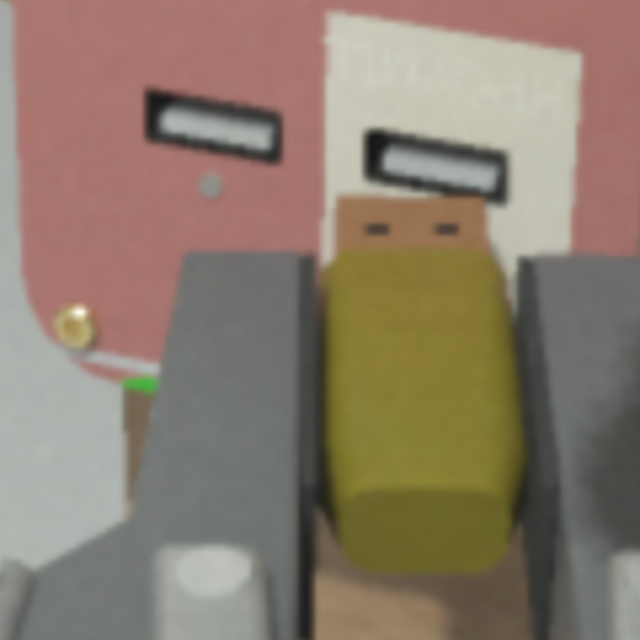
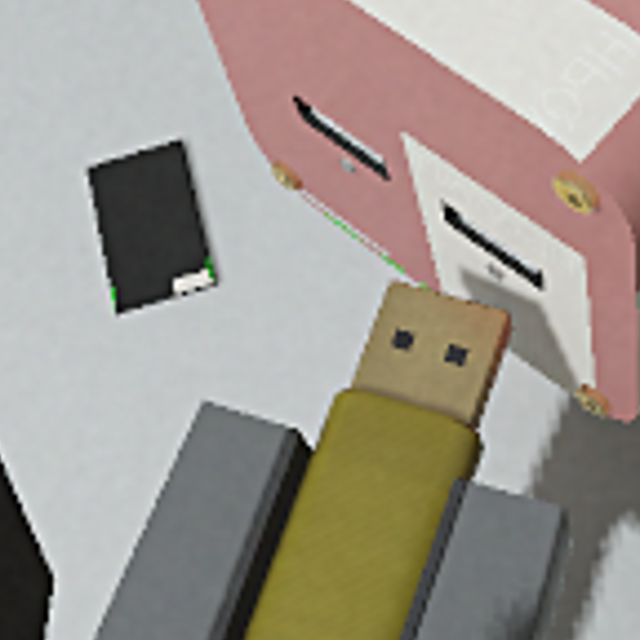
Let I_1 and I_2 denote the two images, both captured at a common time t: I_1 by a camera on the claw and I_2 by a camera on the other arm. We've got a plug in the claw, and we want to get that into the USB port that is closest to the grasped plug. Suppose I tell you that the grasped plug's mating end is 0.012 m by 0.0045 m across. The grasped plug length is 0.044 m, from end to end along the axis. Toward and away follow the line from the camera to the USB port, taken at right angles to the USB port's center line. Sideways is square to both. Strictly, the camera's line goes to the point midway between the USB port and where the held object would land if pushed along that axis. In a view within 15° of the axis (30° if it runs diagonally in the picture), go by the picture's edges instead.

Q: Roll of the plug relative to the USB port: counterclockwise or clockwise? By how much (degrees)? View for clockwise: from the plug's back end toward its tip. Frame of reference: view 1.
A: 0°
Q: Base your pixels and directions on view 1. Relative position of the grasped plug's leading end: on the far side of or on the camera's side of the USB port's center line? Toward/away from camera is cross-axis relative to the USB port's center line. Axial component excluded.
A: Far side
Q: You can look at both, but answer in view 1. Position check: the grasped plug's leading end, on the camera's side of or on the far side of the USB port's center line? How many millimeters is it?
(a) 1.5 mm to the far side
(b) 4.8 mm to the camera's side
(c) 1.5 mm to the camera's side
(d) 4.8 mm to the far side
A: a
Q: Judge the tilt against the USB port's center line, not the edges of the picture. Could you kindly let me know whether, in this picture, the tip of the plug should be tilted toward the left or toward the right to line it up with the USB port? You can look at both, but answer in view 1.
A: The tip should be tilted toward the right.
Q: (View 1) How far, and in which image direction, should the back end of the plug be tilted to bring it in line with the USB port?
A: 19° to the left
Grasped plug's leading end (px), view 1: (409, 219)
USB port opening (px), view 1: (435, 166)
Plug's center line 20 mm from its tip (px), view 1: (415, 347)
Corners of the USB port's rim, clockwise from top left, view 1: (364, 125), (510, 151), (508, 208), (362, 181)
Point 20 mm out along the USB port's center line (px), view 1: (348, 271)
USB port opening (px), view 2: (492, 246)
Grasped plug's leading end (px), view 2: (452, 303)
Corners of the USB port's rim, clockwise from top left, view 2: (440, 198), (542, 271), (545, 293), (445, 222)
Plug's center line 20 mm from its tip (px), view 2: (382, 495)
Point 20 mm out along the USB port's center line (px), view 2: (355, 399)
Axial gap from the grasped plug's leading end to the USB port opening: 6.4 mm
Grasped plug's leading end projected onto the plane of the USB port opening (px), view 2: (495, 255)
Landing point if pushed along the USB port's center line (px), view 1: (436, 187)
